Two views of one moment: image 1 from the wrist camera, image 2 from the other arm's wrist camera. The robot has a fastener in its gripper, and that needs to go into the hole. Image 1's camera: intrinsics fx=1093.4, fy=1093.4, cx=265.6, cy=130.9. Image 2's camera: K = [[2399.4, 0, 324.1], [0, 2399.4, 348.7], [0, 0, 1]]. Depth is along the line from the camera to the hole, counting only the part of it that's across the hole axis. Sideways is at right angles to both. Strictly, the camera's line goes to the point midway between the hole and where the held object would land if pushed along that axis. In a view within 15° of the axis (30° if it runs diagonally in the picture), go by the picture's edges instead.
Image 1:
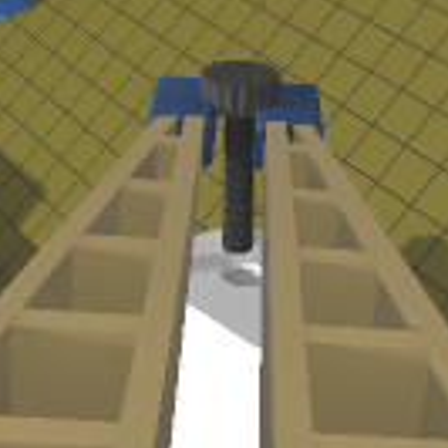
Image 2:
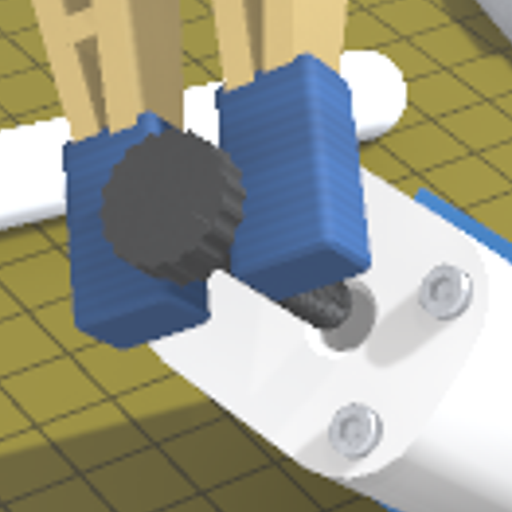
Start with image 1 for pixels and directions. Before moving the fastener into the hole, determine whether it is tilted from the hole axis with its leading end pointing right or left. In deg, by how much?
Right, 2°
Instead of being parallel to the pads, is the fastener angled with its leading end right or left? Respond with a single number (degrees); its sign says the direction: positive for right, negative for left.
2
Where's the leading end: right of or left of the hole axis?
Left
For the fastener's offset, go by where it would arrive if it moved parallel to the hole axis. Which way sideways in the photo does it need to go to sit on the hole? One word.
right
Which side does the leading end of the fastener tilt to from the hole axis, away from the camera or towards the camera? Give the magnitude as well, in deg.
0°
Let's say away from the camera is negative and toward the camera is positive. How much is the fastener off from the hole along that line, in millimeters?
-0.6 mm
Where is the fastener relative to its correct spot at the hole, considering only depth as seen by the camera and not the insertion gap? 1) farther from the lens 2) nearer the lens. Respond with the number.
1
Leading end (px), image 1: (237, 247)
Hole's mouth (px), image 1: (244, 274)
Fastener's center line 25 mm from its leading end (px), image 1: (240, 102)
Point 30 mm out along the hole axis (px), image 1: (256, 100)
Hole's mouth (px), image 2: (340, 317)
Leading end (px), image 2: (329, 305)
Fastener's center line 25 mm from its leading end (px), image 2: (190, 216)
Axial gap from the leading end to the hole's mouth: 4.4 mm
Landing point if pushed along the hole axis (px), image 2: (353, 319)
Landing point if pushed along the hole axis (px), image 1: (236, 271)
